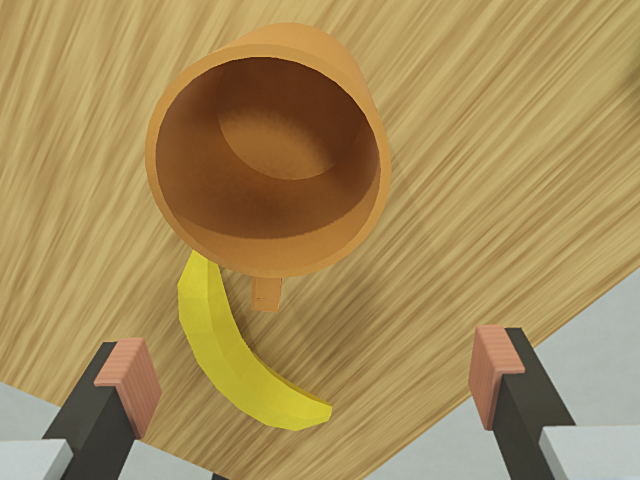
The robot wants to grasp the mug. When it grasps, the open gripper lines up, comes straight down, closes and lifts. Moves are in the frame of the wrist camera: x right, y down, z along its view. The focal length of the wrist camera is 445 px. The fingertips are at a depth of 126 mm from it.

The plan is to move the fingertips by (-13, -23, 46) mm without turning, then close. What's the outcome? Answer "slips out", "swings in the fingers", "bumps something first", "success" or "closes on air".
slips out
